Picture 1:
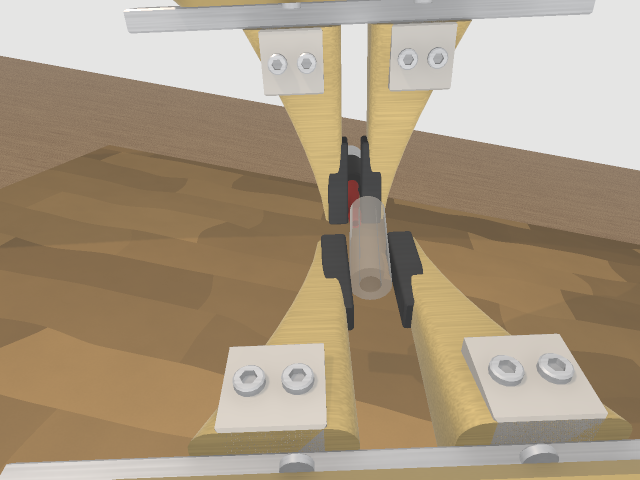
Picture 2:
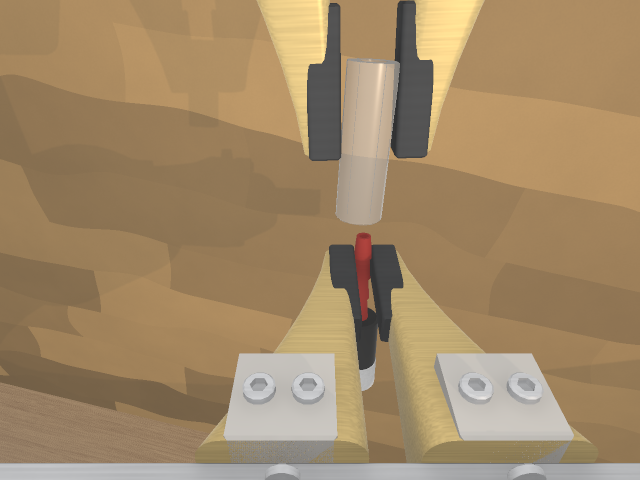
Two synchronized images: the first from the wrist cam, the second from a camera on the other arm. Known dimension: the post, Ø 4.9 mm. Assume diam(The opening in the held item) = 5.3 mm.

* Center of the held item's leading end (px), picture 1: x=367, y=210
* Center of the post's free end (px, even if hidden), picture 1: x=355, y=223
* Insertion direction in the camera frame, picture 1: [0.02, -0.60, 0.80]
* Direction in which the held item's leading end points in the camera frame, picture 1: [0.06, -0.61, 0.79]
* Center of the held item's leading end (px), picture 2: x=358, y=216
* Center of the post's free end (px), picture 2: x=363, y=235
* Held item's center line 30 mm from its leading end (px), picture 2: x=372, y=76
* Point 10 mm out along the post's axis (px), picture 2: x=365, y=200
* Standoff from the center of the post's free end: 11 mm
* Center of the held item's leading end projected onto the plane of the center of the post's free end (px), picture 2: x=356, y=258
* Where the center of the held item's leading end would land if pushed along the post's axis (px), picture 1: x=364, y=191
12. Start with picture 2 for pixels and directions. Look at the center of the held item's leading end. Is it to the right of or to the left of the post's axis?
Left
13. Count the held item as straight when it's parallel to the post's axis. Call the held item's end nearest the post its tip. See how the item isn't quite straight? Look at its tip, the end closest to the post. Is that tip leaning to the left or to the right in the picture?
Left
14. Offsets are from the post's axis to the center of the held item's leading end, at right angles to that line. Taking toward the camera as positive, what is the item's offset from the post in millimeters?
12 mm
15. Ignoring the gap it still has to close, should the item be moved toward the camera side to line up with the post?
No
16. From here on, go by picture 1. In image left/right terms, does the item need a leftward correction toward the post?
Yes
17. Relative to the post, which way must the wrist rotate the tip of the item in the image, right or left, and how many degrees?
Left, 3 degrees
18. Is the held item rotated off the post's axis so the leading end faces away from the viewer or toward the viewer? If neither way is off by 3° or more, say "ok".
ok
